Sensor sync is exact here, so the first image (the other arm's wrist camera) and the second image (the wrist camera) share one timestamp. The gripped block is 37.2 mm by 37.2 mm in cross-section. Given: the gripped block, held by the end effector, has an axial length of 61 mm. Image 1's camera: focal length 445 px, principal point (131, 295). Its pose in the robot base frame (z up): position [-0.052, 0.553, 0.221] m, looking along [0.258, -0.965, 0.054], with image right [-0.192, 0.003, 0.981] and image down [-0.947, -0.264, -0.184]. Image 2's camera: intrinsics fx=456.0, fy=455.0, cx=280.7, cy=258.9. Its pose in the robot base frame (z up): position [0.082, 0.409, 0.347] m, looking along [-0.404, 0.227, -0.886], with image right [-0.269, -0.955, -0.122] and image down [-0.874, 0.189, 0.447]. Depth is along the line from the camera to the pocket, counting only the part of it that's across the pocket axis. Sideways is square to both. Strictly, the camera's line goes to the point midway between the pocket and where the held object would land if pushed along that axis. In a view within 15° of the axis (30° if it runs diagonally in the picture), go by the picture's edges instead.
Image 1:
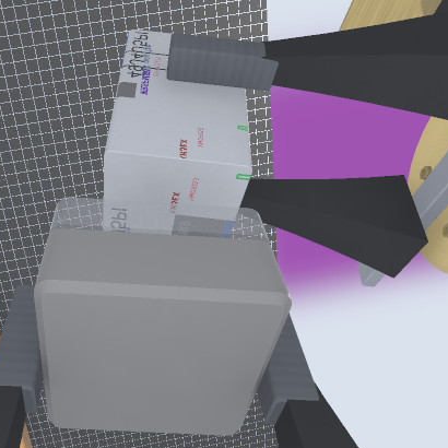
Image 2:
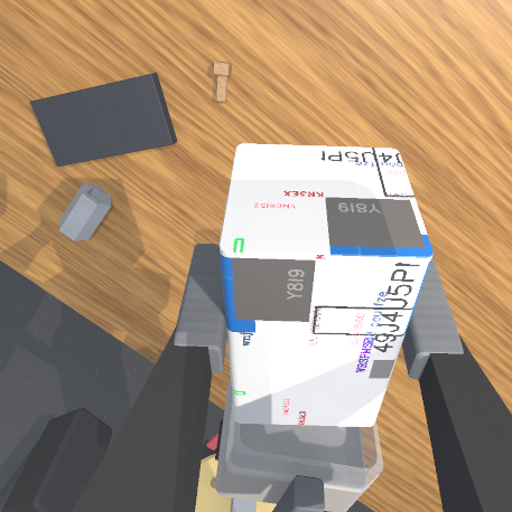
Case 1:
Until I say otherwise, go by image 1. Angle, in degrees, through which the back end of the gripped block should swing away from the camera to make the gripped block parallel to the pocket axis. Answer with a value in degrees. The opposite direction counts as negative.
13.6

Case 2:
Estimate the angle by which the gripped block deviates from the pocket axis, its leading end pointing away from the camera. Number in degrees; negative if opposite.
13.6

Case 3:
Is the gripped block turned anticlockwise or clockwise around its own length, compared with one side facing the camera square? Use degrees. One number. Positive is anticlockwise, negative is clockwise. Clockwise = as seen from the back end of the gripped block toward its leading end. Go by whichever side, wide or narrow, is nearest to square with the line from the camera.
4.7

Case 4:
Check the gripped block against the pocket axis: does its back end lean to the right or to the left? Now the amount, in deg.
right, 5.9 degrees

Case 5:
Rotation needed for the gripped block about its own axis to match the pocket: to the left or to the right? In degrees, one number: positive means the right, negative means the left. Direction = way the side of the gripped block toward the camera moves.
-0.7

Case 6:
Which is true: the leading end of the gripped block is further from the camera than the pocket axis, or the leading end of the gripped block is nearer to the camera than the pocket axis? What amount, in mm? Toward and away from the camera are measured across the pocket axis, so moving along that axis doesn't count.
nearer, 7.7 mm

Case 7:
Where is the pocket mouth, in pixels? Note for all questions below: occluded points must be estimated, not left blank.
(150, 282)

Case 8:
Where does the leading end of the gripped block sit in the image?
(169, 212)

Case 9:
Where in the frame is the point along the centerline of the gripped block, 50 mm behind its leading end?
(176, 106)

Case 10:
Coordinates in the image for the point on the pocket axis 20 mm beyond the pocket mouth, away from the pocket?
(149, 237)

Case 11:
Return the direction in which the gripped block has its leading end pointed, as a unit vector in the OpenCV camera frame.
[-0.09, 0.83, -0.56]

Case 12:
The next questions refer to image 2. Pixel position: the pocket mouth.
(308, 395)

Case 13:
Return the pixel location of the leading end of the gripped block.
(303, 365)

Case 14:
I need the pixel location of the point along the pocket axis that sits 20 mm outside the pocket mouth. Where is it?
(329, 358)

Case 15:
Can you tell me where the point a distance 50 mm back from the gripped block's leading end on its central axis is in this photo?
(317, 233)

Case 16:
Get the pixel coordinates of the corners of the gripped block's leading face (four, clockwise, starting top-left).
(244, 314), (360, 317), (375, 427), (233, 423)

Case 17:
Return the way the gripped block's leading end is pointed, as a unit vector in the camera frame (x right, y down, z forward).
[-0.03, 0.73, 0.68]

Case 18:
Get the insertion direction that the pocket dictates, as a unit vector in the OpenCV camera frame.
[-0.27, 0.74, 0.61]

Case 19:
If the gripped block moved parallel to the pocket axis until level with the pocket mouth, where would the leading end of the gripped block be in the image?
(283, 403)

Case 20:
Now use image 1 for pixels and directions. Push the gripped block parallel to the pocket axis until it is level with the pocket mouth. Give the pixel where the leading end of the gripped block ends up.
(173, 256)

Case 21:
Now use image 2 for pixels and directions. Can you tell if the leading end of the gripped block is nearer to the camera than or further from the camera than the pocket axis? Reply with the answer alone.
nearer

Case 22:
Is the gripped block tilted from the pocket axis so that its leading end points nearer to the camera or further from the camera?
further

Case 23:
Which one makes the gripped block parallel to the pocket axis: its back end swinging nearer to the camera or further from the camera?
further
